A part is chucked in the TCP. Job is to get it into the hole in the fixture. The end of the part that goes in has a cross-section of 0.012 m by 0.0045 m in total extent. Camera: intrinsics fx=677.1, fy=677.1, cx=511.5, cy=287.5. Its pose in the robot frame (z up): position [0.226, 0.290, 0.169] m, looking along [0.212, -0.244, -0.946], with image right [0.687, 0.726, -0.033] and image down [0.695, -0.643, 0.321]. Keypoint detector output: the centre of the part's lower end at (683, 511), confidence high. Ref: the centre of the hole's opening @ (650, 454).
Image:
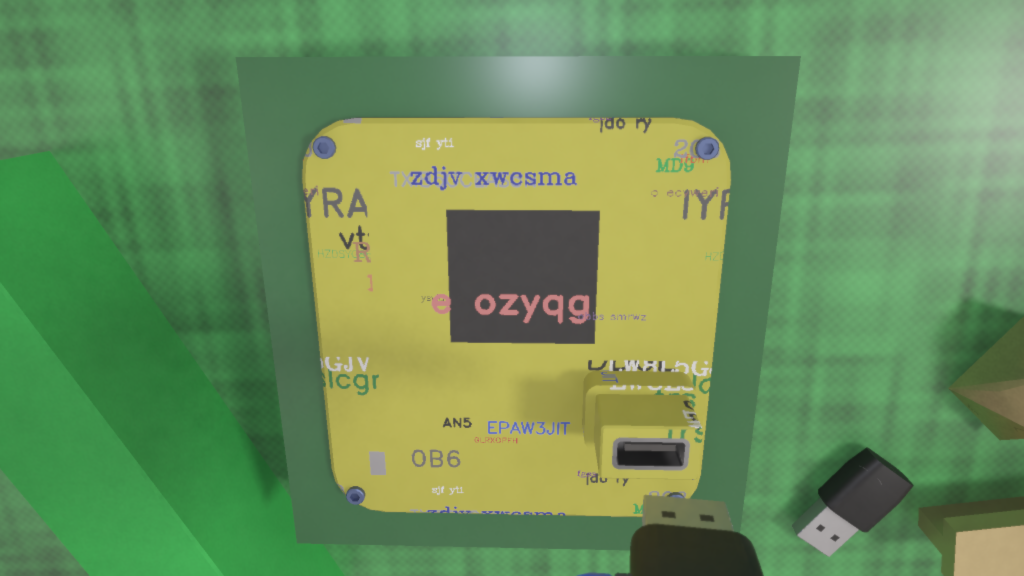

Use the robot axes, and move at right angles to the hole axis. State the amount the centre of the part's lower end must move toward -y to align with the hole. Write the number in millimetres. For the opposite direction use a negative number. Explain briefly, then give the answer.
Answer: Move to the right ≈ -2.4 mm, along [0.42, 0.91, 0.00]
Move away from the viewer ≈ 6.3 mm, along [0.91, -0.42, 0.00]
y: -2.4 × 0.91 + 6.3 × -0.42 = -4.8 mm
Answer: 4.8
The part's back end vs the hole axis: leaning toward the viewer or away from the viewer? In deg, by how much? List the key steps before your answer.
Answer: If it were straight, the part would be seen about 38° from end-on
It's seen about 28° from end-on
Its back end leans 38 - 28 = 10° toward the viewer, so its tip points away from the viewer
Answer: Toward, 10 degrees
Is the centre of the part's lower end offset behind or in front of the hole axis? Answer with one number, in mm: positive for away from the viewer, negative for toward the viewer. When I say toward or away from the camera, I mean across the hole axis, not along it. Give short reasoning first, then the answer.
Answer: Tip at (683, 511), hole at (650, 454)
Gap along the axis ≈ 26.0 mm
Pushed straight in, it lands at (654, 423)
Its miss has a component of 29.0 px toward the viewer
Scale that way ≈ 4.63 px/mm
Offset = 29.0 / 4.63 = 6.3 mm
Answer: -6.3
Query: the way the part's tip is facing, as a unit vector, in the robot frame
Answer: [0.19, -0.01, -0.98]
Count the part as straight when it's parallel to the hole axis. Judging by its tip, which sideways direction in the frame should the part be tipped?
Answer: Left
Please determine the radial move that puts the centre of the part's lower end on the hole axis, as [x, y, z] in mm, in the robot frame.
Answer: [4.7, -4.8, 0.0]
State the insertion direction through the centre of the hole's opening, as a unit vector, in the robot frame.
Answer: [0.00, 0.00, -1.00]
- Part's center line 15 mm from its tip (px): (693, 568)
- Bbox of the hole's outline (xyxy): [616, 441, 685, 466]
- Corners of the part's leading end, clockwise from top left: (643, 493), (725, 501), (723, 528), (641, 521)
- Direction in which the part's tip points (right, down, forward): [0.16, -0.17, 0.97]
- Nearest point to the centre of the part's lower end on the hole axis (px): (677, 547)
